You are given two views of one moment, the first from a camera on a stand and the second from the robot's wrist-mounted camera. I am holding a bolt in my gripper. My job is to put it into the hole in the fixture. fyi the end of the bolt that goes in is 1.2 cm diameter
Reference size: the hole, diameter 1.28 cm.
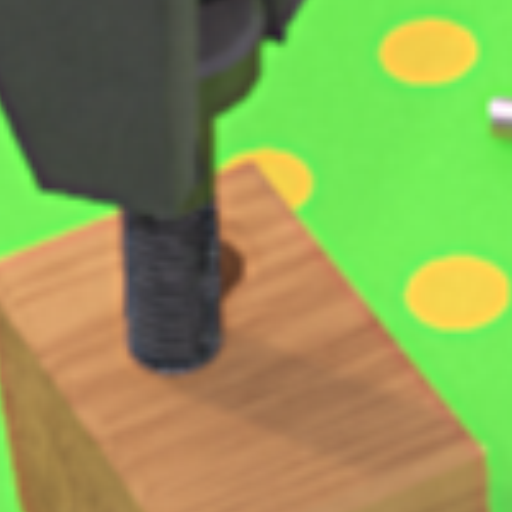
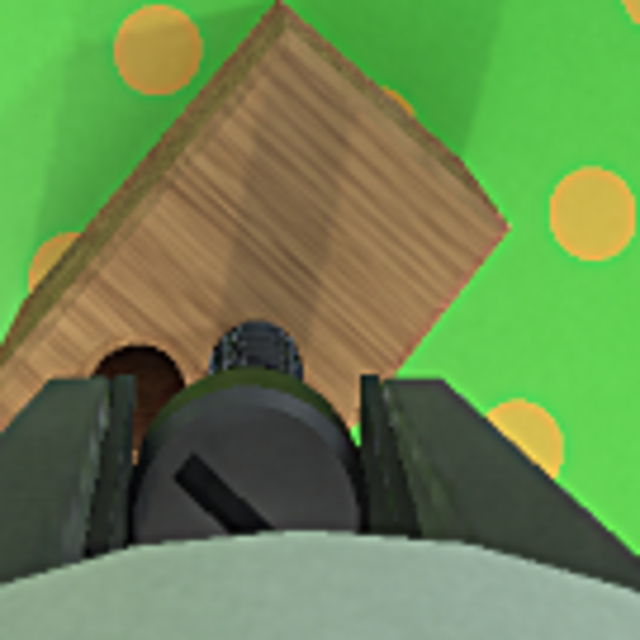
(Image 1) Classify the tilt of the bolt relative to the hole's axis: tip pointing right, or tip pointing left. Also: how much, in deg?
4 deg left

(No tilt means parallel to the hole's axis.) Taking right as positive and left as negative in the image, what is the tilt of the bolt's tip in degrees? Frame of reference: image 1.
-4°

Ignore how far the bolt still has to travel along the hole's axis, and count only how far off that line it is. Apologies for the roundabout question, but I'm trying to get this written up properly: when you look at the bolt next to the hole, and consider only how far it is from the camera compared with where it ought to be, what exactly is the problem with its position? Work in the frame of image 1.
It's too close to the camera

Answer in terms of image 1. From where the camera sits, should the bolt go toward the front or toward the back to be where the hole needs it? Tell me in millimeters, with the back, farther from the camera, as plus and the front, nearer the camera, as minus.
+15.1 mm

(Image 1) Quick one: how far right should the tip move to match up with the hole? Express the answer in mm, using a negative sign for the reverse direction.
+3.6

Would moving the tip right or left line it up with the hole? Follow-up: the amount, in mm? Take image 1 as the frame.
3.6 mm right
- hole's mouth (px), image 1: (192, 258)
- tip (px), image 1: (174, 343)
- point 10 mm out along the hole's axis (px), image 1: (185, 198)
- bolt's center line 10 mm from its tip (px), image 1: (171, 283)
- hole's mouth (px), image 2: (135, 403)
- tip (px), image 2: (255, 369)
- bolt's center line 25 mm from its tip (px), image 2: (252, 432)
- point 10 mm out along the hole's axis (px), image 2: (129, 433)
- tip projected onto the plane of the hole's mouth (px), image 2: (255, 368)
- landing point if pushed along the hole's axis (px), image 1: (174, 346)
